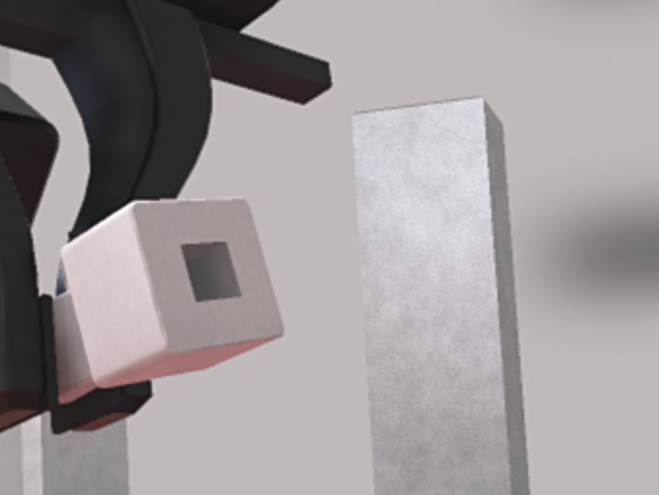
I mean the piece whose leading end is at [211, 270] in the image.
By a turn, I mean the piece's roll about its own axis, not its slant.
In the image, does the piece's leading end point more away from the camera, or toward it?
toward

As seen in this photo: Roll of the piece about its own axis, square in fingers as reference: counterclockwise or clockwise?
counterclockwise
